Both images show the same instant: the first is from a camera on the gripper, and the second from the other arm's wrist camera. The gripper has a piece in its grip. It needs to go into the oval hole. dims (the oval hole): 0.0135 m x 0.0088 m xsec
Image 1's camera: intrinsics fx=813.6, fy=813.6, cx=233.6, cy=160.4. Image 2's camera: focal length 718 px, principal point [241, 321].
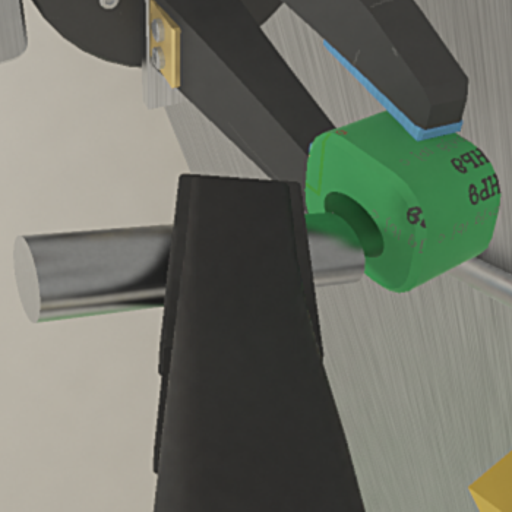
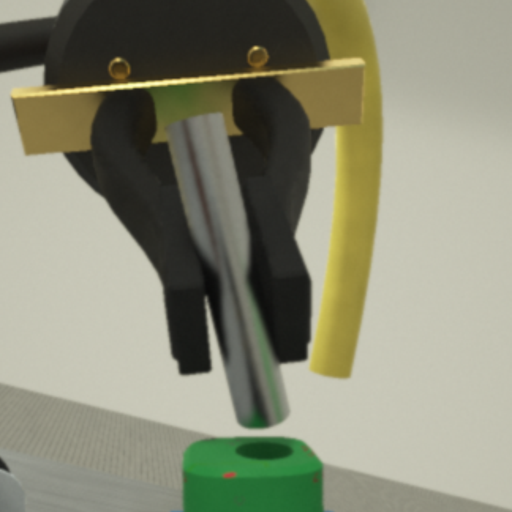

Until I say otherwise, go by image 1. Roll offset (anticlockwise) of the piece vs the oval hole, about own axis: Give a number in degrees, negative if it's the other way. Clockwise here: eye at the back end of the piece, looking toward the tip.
1
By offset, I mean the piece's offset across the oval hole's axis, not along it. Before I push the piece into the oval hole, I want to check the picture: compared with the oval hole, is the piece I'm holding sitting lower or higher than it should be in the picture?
lower
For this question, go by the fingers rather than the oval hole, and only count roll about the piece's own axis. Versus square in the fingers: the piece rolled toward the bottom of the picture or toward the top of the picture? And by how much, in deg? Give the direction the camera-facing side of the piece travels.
0°
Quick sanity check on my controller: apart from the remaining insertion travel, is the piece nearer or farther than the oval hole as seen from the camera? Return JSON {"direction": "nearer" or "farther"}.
{"direction": "nearer"}
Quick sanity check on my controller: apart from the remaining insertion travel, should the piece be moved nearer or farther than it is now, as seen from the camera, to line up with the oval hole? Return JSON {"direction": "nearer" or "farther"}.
{"direction": "farther"}
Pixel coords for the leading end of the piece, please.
[338, 246]
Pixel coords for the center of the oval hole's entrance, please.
[352, 224]
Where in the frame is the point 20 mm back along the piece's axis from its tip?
[215, 259]
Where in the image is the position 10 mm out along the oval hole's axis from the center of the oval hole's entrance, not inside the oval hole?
[300, 247]
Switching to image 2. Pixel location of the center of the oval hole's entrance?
[264, 450]
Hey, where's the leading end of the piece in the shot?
[263, 414]
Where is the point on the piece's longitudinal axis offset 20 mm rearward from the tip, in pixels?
[233, 290]
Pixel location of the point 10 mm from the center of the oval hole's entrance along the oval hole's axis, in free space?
[263, 384]
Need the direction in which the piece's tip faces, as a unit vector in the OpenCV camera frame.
[0.23, 0.95, 0.19]
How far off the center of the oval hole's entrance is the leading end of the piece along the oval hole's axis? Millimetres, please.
5 mm
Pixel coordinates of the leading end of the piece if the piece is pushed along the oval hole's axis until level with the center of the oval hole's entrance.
[263, 446]
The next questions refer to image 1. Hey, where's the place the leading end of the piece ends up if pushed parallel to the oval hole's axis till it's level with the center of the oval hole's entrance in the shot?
[365, 234]
